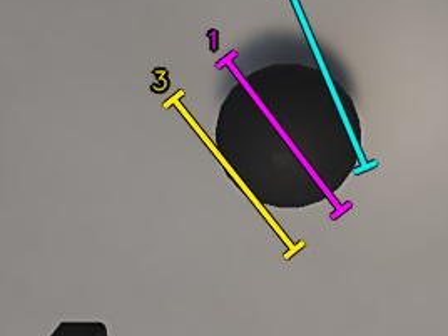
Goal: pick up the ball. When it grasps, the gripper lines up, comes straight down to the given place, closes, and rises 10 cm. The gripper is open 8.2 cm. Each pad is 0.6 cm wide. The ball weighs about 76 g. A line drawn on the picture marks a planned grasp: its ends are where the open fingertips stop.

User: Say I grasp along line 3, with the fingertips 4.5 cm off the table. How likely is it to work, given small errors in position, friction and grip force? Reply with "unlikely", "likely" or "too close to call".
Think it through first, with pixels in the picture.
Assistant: Open fingertips: (173, 99) and (294, 249)
Way in: clear.
The fingers overlap it by 0.8 cm from their tips.
They meet a corner or a slope.
That's too steep for friction to hold.
Answer: unlikely
